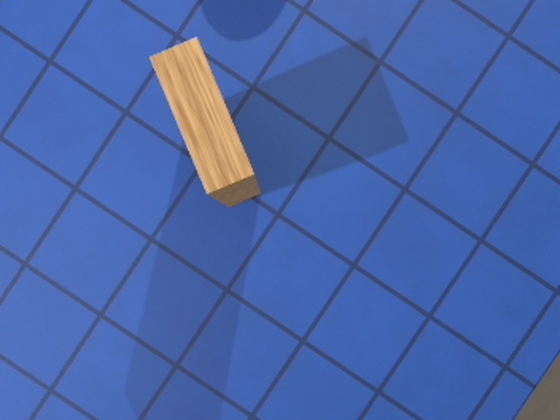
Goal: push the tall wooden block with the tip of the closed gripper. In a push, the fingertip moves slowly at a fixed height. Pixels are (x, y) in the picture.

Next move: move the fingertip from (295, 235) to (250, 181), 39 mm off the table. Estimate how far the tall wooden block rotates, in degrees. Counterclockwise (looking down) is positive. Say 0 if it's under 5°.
0
